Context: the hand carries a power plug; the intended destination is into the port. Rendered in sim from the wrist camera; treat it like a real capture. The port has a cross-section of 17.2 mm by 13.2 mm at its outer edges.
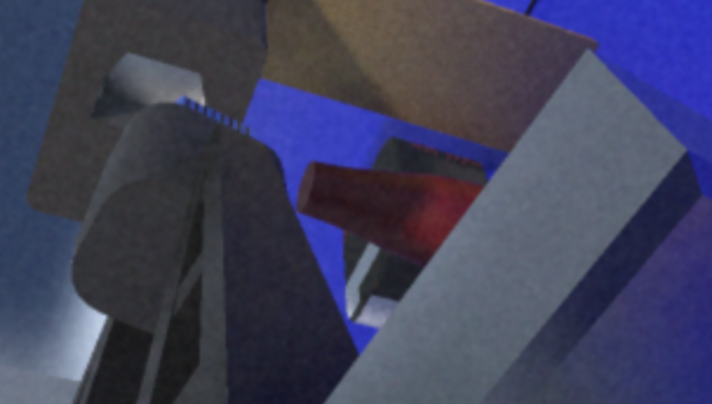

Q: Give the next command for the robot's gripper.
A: Tilt the power plug's back end 5 degrees to the far side, pivoting on its leading end. Roll it 10 degrees counterclockwise, as seen from its back end. Shift the power plug 8.6 mm left and 1.1 mm to the near side. Then push it straight in.
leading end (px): (198, 146)
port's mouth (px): (152, 98)
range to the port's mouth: 13.3 cm
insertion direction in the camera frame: [-0.13, -0.32, 0.94]
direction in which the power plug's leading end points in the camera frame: [-0.16, -0.23, 0.96]
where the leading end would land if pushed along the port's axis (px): (203, 114)
